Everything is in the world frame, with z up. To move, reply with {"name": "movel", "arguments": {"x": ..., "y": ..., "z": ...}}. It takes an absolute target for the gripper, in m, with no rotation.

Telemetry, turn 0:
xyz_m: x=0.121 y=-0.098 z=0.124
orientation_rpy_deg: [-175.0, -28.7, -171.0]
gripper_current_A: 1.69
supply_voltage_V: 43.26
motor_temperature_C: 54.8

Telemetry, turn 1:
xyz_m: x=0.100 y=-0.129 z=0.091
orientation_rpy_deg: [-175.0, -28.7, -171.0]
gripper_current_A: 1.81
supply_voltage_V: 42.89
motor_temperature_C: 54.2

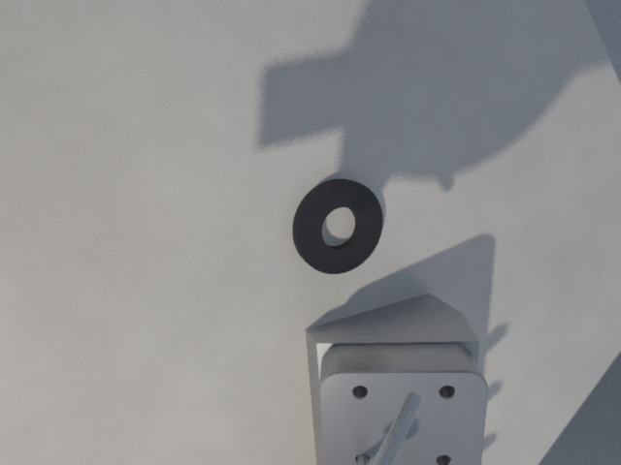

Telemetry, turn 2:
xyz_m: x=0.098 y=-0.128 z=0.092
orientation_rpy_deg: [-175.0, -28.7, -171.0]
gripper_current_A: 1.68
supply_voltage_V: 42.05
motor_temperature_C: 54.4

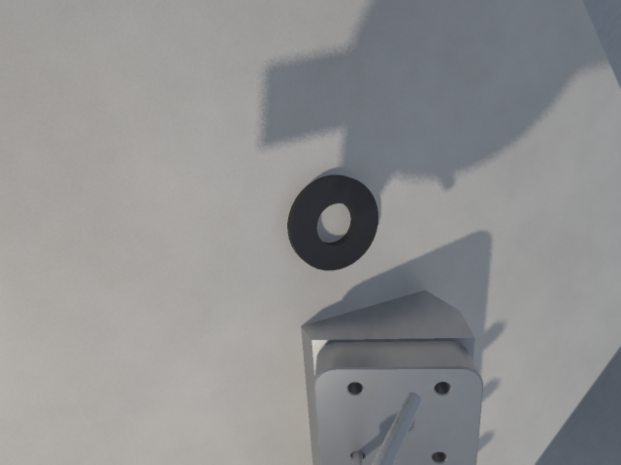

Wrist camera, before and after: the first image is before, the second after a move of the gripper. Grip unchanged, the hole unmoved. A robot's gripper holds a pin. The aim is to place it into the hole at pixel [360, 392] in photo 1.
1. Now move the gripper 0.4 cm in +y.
{"name": "movel", "arguments": {"x": 0.098, "y": -0.124, "z": 0.092}}
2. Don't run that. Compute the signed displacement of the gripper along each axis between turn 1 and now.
x=-0.002 y=0.001 z=0.001
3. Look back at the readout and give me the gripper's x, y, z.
x=0.098 y=-0.128 z=0.092
